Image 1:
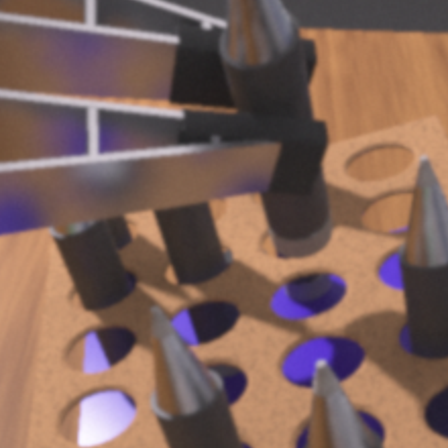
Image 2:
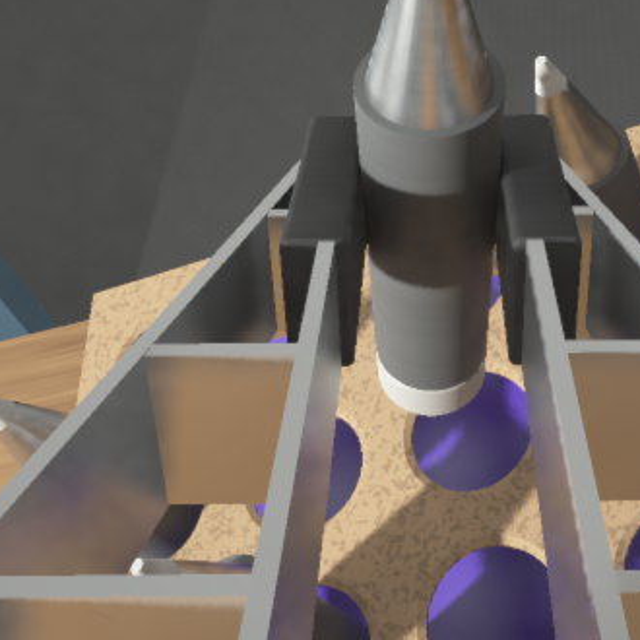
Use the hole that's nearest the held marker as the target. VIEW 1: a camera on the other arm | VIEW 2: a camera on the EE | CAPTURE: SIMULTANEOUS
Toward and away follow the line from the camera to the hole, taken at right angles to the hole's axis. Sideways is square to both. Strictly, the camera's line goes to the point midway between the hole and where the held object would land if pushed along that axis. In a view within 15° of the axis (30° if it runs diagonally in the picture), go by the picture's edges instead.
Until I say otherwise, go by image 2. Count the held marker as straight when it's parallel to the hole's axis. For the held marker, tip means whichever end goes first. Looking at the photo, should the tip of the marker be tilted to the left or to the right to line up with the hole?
To the right.

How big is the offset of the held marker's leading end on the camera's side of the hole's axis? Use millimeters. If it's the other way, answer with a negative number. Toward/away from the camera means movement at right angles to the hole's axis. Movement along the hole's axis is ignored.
-2

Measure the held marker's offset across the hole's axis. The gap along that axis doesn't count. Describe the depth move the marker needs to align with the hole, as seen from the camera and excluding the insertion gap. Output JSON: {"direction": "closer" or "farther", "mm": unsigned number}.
{"direction": "closer", "mm": 2}
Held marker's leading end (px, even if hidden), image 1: [302, 234]
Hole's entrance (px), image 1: [308, 292]
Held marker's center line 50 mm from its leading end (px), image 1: [273, 100]
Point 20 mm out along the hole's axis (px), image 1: [295, 234]
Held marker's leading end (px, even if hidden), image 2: [431, 369]
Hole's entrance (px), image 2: [469, 426]
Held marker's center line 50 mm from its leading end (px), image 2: [430, 180]
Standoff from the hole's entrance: 20 mm
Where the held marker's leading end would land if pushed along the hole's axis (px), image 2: [469, 416]
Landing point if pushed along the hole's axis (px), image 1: [314, 291]

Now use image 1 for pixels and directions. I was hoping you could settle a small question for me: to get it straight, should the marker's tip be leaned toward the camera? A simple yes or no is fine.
Yes

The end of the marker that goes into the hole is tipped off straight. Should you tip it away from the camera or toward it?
toward

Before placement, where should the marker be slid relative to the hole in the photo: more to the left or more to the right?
It should be slid more to the left.
